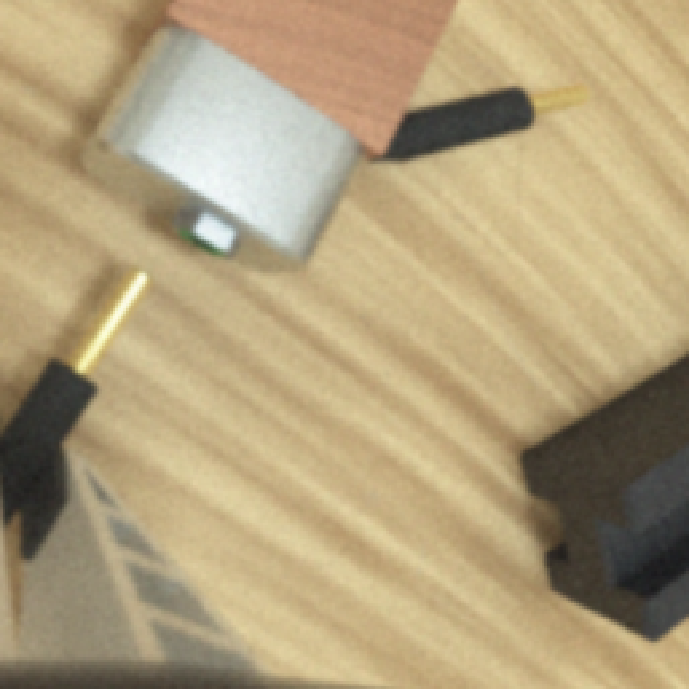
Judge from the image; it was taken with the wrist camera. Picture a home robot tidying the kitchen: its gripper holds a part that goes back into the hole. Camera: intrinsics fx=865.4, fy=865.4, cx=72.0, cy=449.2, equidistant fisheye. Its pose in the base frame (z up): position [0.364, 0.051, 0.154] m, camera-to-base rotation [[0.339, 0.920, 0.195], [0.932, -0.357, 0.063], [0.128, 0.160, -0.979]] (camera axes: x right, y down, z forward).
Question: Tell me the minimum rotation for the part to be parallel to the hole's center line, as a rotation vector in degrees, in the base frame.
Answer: [-4, -3, 4]
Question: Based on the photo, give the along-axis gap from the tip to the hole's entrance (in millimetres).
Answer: 8.0 mm
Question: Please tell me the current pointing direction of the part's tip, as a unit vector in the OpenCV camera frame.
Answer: [0.55, -0.82, -0.15]
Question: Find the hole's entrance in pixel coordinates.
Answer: (201, 243)
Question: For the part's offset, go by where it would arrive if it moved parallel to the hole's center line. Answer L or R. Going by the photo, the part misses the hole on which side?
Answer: L
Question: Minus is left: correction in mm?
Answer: 5.3 mm
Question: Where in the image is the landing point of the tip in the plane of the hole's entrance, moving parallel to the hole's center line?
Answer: (170, 224)
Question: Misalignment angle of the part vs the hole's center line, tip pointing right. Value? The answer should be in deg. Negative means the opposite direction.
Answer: 5
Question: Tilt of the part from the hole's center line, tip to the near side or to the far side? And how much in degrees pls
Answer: Near side, 4°
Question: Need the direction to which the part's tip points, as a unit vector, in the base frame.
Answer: [-0.59, 0.80, 0.08]
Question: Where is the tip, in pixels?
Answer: (144, 271)
